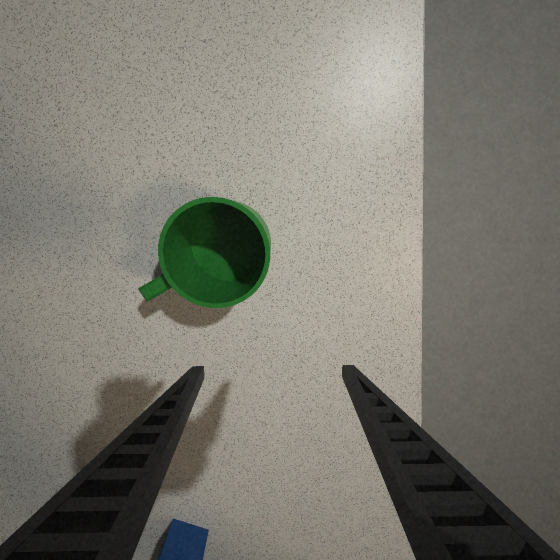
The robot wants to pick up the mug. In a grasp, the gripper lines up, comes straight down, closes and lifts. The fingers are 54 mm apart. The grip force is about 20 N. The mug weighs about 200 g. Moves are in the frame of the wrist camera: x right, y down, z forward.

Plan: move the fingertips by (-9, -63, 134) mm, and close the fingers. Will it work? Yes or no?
Yes

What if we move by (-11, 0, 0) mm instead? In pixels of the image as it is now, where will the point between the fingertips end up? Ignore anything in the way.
(244, 371)

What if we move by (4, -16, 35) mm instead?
(283, 319)
